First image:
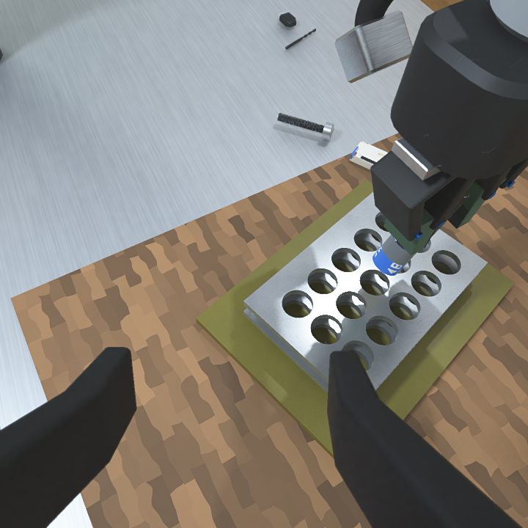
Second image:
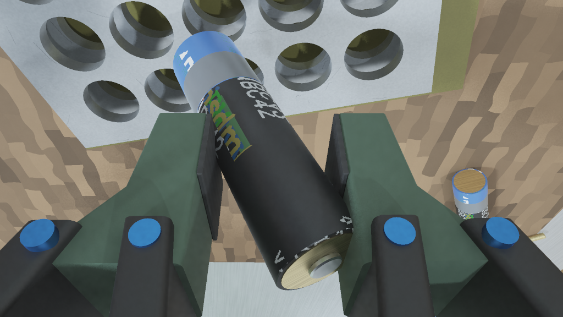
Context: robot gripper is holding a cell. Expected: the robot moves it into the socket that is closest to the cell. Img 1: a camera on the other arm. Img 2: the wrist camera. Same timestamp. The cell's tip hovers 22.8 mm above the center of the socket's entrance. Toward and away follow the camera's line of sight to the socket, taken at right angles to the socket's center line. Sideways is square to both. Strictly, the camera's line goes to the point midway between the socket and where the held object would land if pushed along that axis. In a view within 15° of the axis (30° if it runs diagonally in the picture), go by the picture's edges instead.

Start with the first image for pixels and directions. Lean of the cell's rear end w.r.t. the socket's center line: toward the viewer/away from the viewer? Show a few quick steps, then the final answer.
If it were straight, the cell would be seen about 37° from end-on
It's seen about 59° from end-on
Its rear end leans 59 - 37 = 22° away from the viewer, so its tip points toward the viewer
Final answer: Away
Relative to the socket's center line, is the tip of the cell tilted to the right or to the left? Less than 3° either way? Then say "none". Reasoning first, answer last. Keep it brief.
Tip at (384, 264)
10 mm back along its center line: (394, 254)
If it were straight, that would be at (389, 255)
The difference has a component of 4.0 px to the right
At about 1.71 px/mm, that's 4.0 / 1.71 = 2.3 mm
Its rear end leans asin(2.3 / 10) = 13° that way, so its tip points to the left
Final answer: Left
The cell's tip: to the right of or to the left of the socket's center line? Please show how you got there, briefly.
Tip at (384, 264), socket at (374, 282)
Gap along the axis ≈ 22.8 mm
Pushed straight in, it lands at (375, 283)
Its miss has a component of 1.5 px to the right
Scale that way ≈ 1.56 px/mm
Offset = 1.5 / 1.56 = 1.0 mm
Final answer: Right
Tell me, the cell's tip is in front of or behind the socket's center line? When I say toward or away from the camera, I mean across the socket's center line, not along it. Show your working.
The first image: tip at (384, 264), socket at (374, 282)
The second image: tip at (205, 61), socket at (214, 17)
Let g be the gap along the axis, d the offset away from the first image's camera, and s the offset to the right in the first image
s ≈ 1.0 mm
In the first image it looks 12.4 mm out along the axis: 0.57 g + 0.82 d = 12.4
In the second image it looks 11.7 mm out along the axis: 0.47 g - 0.64 d + 0.61 s = 11.7
Solving: g = 22.7 mm, d = -0.7 mm
Final answer: In front
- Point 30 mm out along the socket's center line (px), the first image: (386, 256)
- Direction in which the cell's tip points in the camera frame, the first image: [-0.41, 0.65, 0.64]
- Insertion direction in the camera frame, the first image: [-0.04, 0.54, 0.84]
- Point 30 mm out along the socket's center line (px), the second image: (202, 72)
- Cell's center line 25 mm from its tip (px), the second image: (239, 118)
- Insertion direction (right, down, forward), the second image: [-0.02, -0.74, 0.68]
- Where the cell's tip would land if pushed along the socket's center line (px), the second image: (214, 20)
